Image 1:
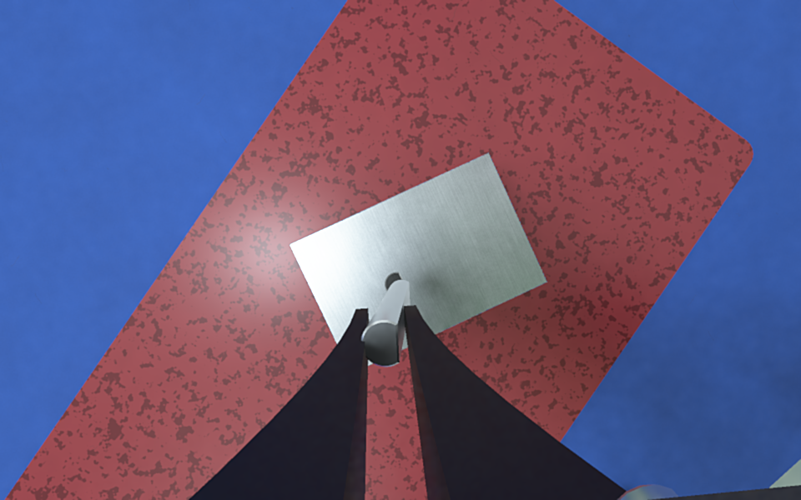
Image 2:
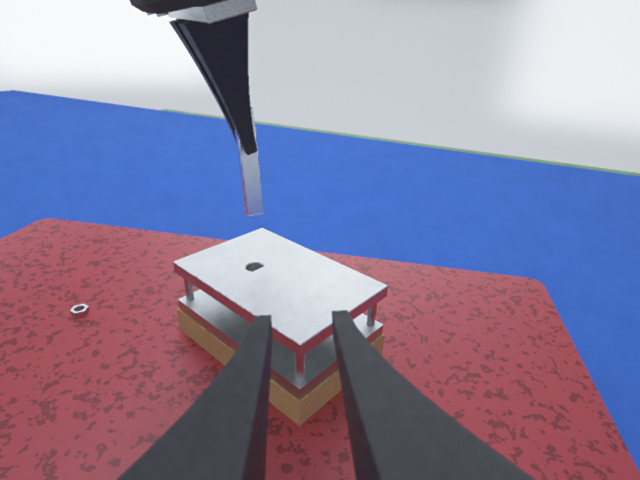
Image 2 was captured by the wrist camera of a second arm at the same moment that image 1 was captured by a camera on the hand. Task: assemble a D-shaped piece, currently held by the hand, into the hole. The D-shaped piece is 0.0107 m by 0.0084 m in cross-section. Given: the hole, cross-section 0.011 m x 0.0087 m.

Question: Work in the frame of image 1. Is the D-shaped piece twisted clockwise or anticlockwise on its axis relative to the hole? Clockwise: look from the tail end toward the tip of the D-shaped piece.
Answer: clockwise
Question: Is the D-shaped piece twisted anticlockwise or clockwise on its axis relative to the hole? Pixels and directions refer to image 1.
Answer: clockwise
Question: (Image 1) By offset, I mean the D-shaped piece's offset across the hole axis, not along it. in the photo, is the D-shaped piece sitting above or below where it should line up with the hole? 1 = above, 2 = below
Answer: 1
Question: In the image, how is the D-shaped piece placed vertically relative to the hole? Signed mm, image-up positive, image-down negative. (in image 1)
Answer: +0.8 mm
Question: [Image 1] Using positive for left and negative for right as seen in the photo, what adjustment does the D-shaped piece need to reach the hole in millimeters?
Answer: +1.4 mm
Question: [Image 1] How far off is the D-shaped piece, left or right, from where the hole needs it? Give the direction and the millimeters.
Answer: 1.4 mm right
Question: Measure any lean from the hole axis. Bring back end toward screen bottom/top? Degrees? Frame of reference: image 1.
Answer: Toward screen top, 3°
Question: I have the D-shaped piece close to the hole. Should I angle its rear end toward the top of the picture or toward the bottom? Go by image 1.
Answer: Top
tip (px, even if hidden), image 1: (401, 293)
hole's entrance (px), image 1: (396, 284)
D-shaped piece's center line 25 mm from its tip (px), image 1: (396, 308)
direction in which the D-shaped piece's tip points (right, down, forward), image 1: [0.07, -0.07, 1.00]
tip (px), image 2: (254, 213)
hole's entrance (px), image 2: (254, 266)
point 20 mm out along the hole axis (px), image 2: (253, 237)
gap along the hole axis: 0.0355 m
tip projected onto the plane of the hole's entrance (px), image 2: (256, 267)
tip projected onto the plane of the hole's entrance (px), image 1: (399, 282)
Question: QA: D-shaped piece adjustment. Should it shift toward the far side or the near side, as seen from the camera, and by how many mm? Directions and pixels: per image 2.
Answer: Far side, 1.2 mm
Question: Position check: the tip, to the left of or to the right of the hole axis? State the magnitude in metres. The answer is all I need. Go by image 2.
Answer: right, 0.0011 m
